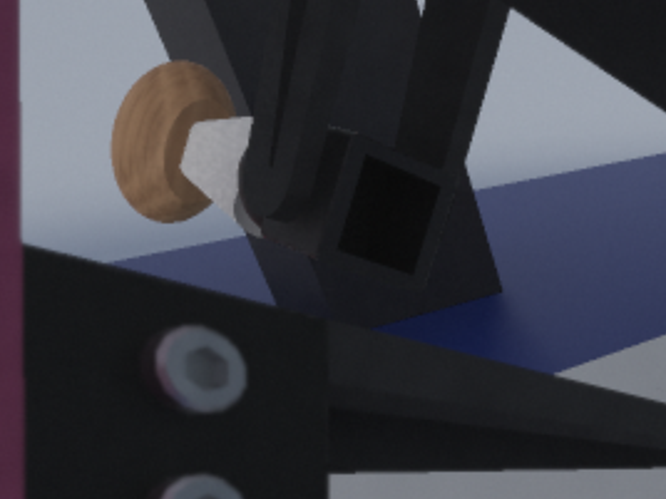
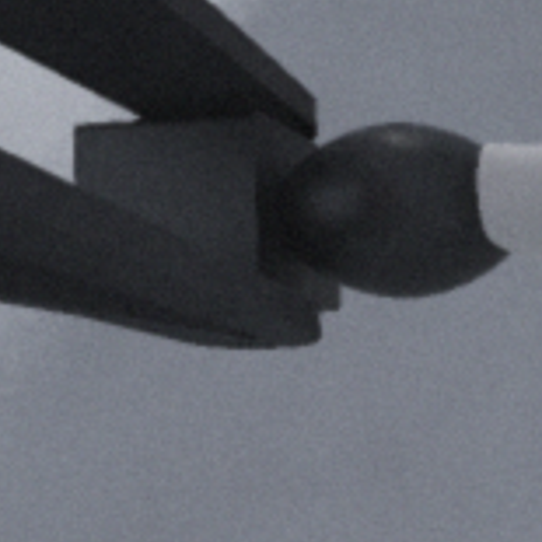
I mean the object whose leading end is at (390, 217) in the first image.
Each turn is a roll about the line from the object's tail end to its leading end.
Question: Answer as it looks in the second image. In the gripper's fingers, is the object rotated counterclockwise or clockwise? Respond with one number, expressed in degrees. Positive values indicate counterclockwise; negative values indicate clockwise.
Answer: 5
